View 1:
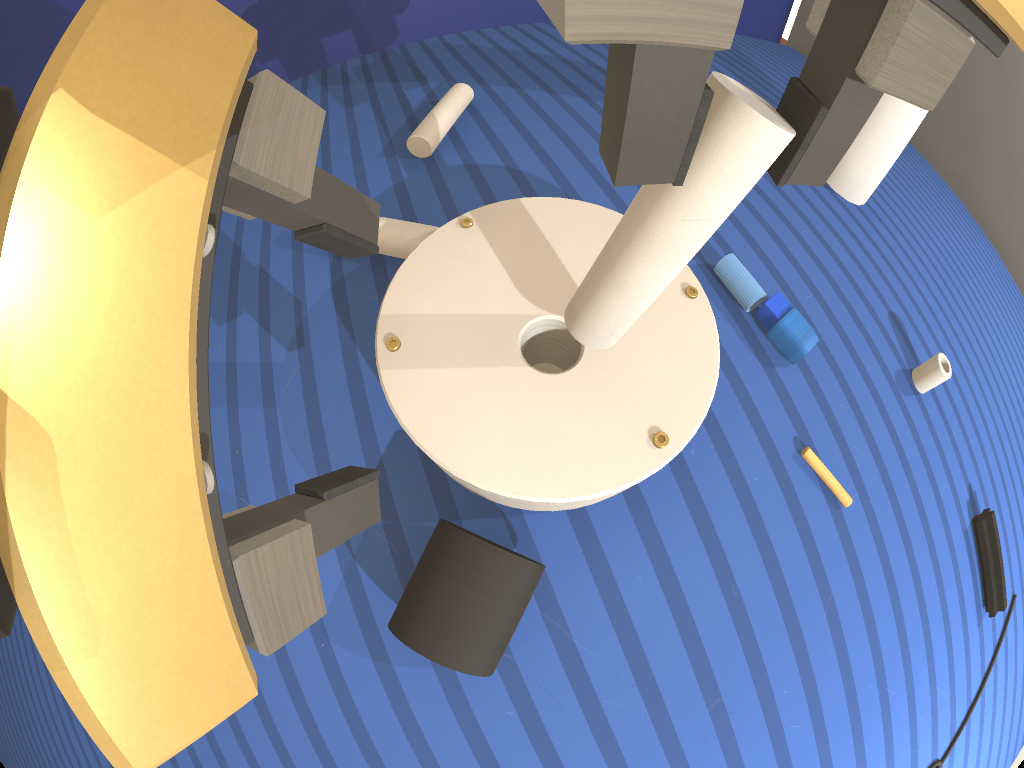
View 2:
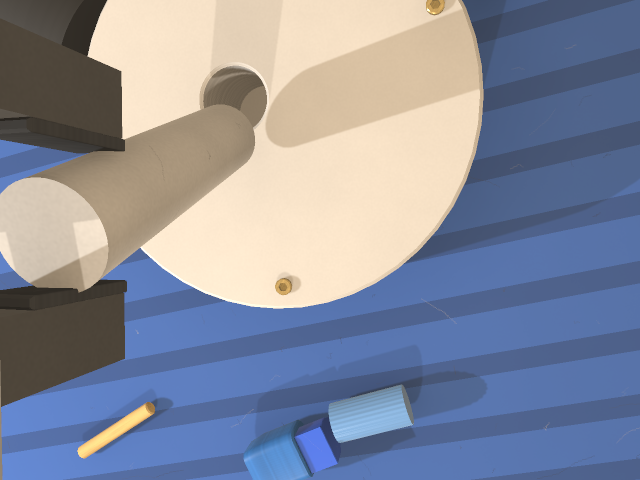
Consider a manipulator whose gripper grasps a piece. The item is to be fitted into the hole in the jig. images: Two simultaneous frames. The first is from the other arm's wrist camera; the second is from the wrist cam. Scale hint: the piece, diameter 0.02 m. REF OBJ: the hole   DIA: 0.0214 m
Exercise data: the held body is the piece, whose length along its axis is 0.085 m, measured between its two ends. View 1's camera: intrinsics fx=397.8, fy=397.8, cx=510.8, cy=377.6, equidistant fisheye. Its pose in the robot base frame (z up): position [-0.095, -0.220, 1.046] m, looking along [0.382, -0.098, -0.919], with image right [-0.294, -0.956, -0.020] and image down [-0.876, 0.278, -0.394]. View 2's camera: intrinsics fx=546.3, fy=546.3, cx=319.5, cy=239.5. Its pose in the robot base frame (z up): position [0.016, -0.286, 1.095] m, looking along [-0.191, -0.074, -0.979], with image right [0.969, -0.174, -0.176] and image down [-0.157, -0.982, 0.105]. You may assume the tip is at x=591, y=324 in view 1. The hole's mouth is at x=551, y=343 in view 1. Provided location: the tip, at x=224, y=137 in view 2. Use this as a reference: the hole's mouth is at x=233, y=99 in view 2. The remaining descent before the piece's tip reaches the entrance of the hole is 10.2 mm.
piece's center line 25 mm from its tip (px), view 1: x=626, y=277
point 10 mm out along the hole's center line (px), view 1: x=553, y=329
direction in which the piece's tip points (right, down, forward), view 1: [-0.24, 0.41, 0.88]
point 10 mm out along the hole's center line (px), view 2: x=222, y=94
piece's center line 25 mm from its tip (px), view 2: x=192, y=155
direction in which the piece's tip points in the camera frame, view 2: [0.17, -0.36, 0.92]
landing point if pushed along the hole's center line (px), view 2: x=235, y=140
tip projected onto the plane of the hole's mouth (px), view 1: x=587, y=339
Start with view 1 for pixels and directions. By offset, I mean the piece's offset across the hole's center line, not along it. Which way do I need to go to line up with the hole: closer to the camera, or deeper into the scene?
Closer to the camera.
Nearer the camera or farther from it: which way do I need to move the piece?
Nearer the camera.
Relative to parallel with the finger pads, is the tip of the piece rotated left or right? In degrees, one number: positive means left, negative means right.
20
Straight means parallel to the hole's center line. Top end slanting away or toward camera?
away
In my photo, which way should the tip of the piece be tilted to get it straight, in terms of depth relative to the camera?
Away from the camera
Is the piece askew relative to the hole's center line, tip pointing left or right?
left
